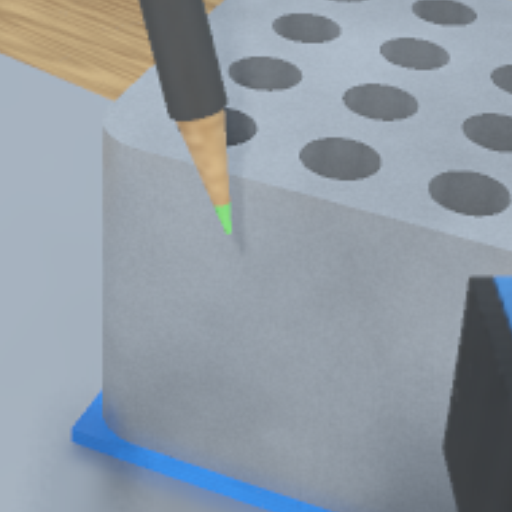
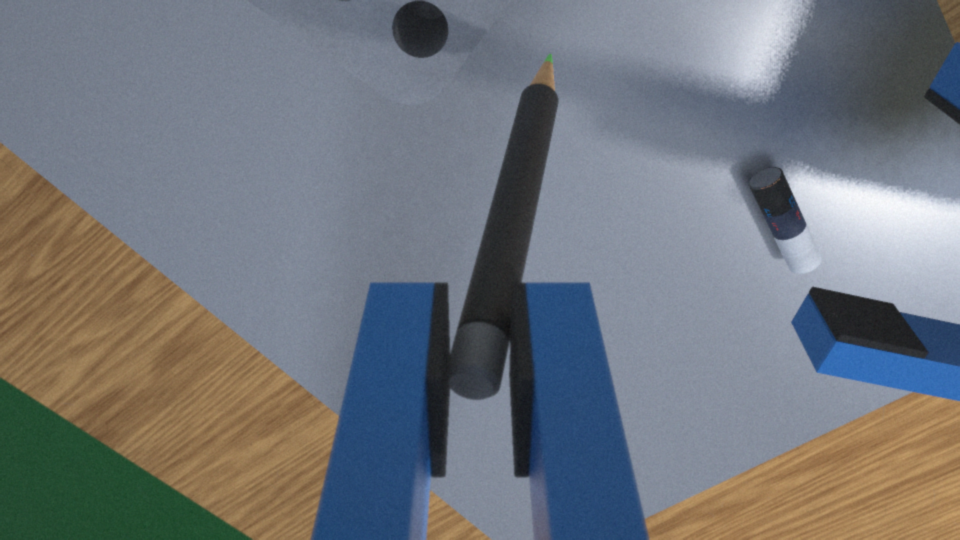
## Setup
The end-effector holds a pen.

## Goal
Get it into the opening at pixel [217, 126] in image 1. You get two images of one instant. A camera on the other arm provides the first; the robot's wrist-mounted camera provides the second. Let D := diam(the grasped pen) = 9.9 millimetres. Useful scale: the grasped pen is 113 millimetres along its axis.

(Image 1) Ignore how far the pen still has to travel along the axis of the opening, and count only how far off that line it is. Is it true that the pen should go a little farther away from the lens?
Yes
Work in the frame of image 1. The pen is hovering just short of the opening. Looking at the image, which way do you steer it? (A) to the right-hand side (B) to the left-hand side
B
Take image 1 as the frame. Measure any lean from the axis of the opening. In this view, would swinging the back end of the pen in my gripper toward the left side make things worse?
Yes
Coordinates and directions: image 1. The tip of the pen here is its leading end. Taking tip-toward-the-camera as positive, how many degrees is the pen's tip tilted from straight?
7 degrees
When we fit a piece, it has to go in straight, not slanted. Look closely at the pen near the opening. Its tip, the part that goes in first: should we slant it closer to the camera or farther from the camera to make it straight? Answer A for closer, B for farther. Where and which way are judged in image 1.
B
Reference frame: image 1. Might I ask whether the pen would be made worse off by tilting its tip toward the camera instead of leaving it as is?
Yes
